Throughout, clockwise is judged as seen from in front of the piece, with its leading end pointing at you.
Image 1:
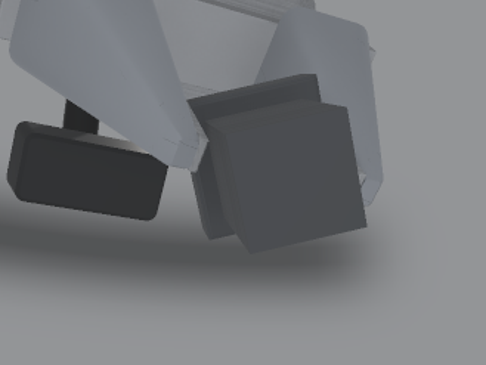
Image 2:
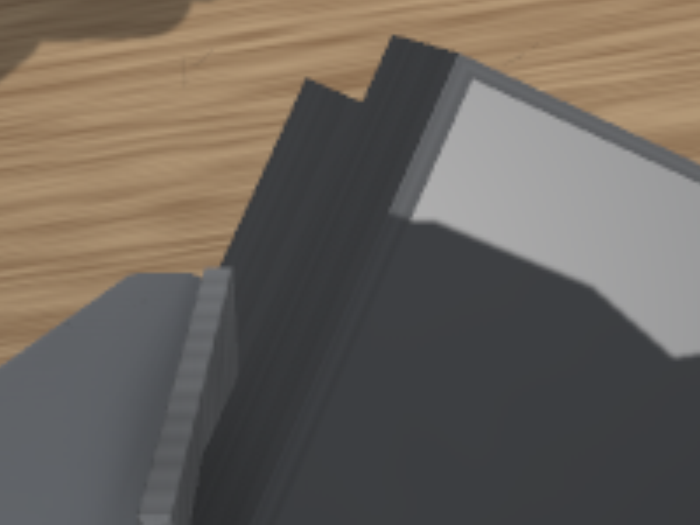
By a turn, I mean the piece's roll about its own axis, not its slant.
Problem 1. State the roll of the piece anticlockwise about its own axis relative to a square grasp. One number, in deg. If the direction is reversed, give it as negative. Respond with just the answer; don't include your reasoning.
26
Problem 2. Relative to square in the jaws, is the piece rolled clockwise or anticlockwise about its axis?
Anticlockwise
